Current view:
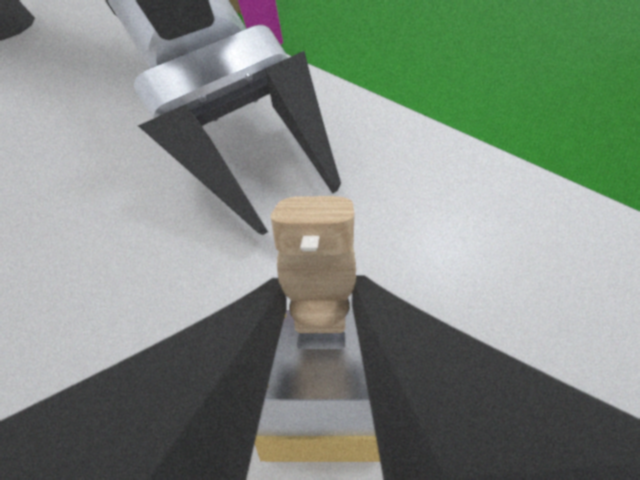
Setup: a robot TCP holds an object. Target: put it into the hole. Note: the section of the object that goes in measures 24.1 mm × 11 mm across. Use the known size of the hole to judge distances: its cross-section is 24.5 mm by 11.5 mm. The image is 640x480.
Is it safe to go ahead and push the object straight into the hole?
Yes. It's lined up and straight, so guide it straight in.
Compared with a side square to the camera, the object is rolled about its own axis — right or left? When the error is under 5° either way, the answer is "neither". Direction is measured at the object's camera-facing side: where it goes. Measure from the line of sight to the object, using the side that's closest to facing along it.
Left
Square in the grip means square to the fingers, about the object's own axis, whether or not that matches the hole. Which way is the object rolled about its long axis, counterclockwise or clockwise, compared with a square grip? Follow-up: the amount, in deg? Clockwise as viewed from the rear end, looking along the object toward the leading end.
Clockwise, 3°
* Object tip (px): (320, 324)
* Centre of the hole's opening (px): (321, 339)
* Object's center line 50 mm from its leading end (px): (315, 234)
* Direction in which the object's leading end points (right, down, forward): [0.01, 0.89, 0.46]
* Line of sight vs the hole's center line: 40°
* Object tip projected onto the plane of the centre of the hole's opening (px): (321, 339)
